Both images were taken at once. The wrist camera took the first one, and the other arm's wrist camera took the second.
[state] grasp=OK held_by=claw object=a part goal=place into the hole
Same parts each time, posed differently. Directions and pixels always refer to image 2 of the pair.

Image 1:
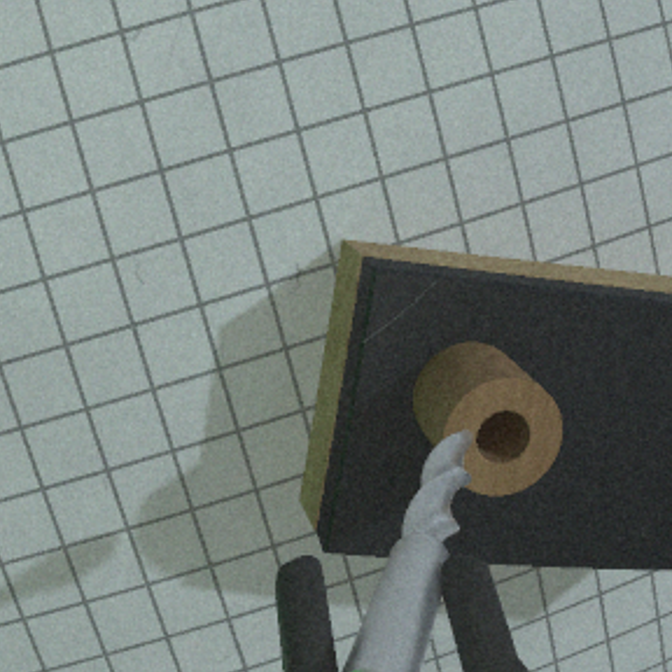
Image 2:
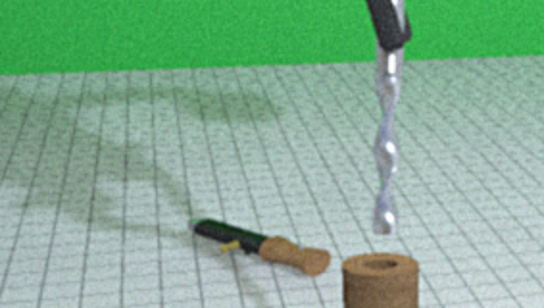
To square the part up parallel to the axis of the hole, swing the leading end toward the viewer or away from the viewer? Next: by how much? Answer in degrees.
away, 20°
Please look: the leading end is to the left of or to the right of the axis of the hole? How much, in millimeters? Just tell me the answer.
right, 1.4 mm
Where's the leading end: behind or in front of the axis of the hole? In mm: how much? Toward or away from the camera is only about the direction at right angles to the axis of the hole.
behind, 10.2 mm
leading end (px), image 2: [384, 235]
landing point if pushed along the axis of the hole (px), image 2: [385, 253]
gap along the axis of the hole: 5.6 mm

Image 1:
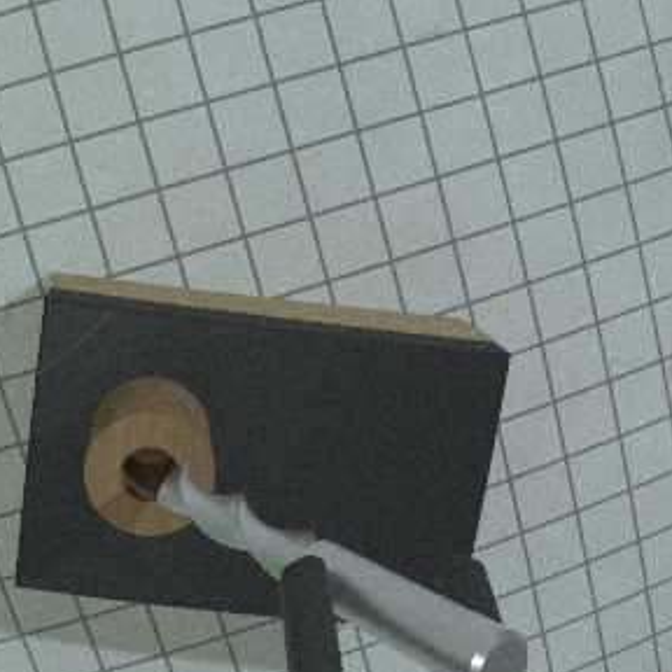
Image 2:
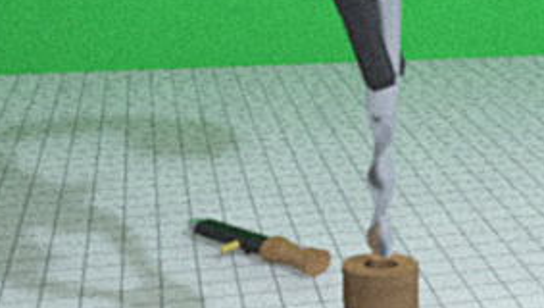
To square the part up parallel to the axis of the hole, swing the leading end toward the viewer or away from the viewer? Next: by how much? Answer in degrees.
toward, 23°
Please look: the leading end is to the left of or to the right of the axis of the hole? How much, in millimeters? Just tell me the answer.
left, 0.2 mm
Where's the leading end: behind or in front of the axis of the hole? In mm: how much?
in front, 4.0 mm
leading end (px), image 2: [379, 250]
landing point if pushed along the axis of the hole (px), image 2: [379, 268]
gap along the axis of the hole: 5.2 mm

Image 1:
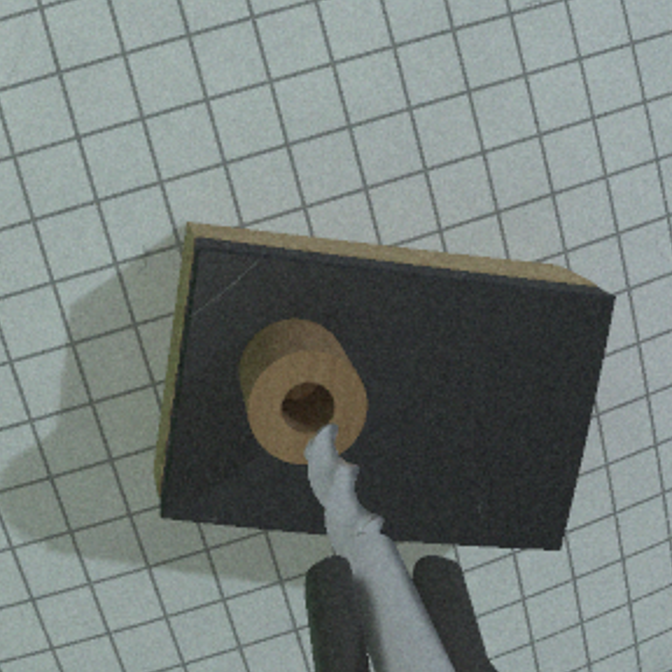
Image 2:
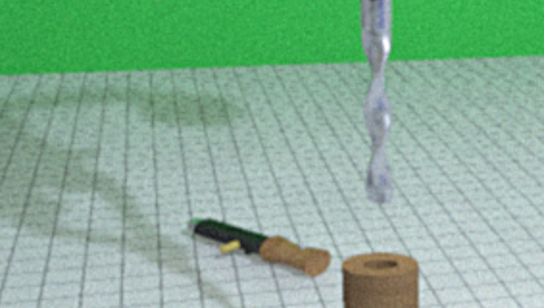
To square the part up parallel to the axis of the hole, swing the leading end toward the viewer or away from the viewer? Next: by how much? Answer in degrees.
0°
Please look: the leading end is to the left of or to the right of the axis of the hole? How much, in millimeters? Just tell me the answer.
0.0 mm
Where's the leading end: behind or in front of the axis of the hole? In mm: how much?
0.0 mm
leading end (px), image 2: [379, 201]
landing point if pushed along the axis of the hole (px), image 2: [380, 263]
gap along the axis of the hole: 18.4 mm
